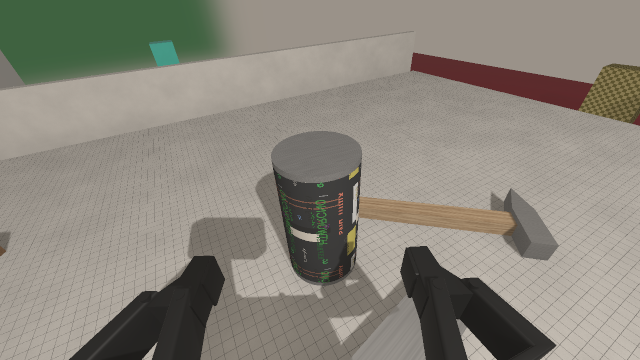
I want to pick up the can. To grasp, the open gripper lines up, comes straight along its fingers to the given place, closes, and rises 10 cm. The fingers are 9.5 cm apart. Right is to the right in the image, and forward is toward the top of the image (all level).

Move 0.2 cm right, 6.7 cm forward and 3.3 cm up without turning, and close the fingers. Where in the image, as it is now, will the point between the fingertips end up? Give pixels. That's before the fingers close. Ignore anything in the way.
[313, 145]

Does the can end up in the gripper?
No

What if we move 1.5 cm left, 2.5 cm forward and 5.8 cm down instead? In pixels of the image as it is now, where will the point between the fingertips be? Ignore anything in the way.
[297, 283]

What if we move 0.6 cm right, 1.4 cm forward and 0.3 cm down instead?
[322, 245]
